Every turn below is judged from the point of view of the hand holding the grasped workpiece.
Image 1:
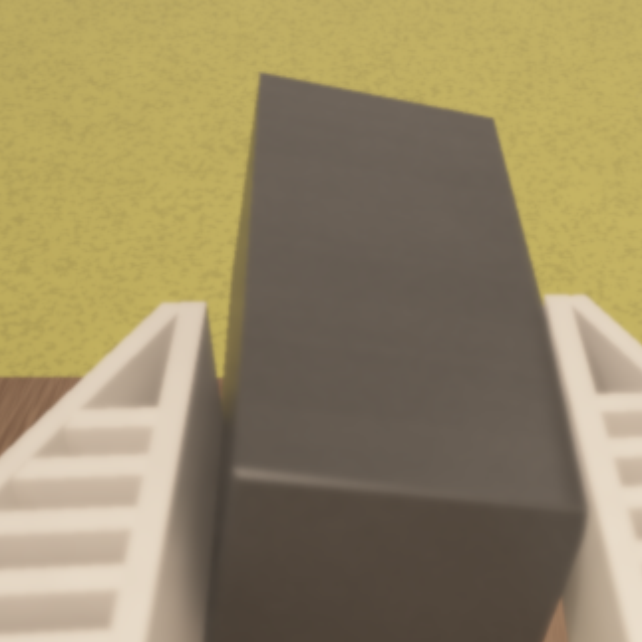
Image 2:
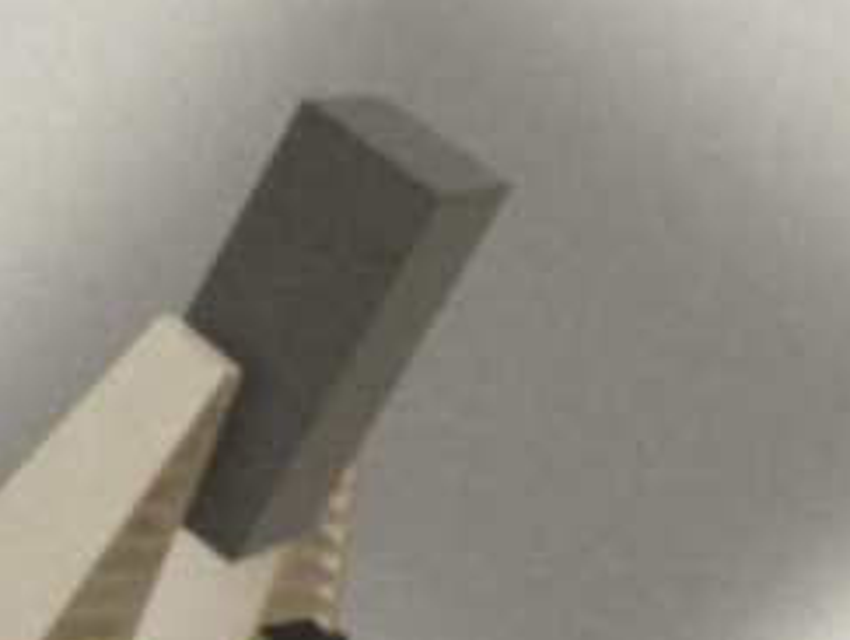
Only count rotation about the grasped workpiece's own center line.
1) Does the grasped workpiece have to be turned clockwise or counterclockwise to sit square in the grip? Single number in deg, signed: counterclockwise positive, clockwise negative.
12
